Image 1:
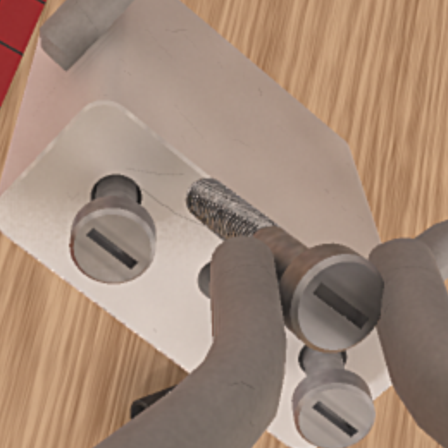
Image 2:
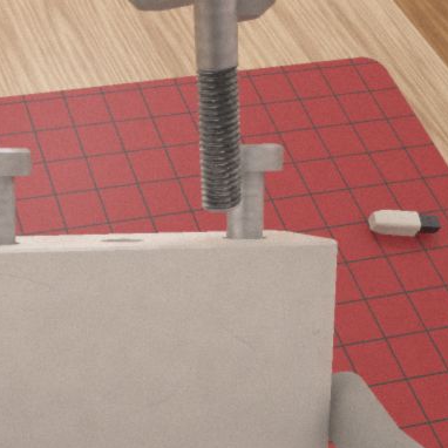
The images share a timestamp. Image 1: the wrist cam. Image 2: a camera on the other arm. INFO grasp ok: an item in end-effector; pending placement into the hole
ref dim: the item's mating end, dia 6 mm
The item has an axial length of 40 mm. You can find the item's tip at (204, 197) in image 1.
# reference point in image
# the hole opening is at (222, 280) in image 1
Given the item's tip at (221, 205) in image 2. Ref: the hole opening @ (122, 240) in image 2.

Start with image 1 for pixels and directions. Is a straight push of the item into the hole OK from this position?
No. Swing the item's tail end 20.0 degrees left and 6.9 degrees away from the camera, pivoting on its tip. Shift the item 2 mm right and 17 mm away from the camera. Then slide it straight in.
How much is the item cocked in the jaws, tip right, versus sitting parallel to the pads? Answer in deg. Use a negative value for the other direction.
-19.3
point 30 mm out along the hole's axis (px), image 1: (233, 402)
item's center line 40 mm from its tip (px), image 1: (340, 305)
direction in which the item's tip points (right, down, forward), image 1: [-0.33, -0.25, 0.91]
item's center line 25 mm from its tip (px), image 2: (216, 37)
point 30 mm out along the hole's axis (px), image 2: (122, 51)
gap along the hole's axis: 6 mm
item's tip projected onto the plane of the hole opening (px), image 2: (220, 243)
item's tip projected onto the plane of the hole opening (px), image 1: (203, 178)
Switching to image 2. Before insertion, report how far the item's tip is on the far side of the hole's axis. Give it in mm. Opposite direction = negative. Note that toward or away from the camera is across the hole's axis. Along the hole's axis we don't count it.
-7
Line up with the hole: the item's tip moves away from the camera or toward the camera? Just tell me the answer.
away
